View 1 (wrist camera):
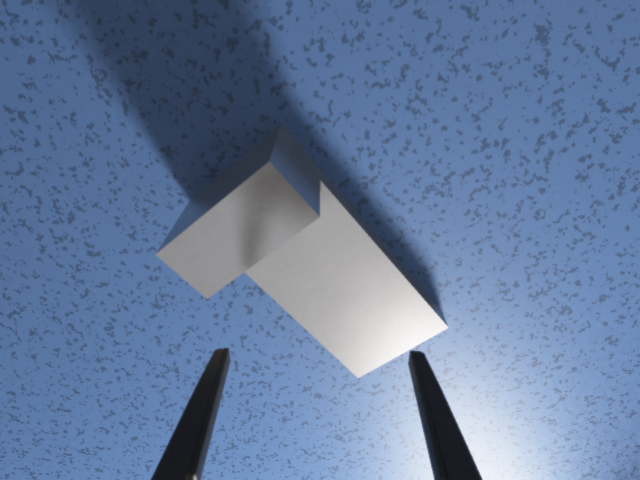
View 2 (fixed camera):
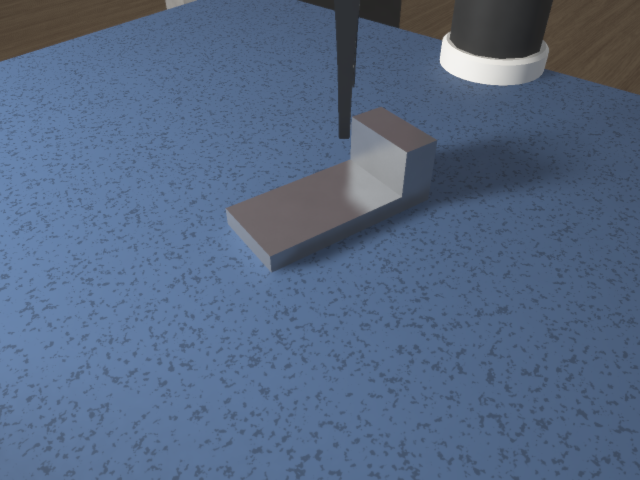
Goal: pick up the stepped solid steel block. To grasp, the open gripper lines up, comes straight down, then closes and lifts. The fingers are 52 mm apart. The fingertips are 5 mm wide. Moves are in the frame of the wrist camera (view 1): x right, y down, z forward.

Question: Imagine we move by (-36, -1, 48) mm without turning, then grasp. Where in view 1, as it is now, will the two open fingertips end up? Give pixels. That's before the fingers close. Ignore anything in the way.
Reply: (165, 320) and (295, 321)

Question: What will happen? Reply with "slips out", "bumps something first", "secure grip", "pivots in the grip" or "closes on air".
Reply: closes on air

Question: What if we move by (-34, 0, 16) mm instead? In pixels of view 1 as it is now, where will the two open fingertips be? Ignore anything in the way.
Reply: (135, 341) and (295, 343)

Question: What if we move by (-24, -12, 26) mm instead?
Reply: (176, 301) and (325, 303)
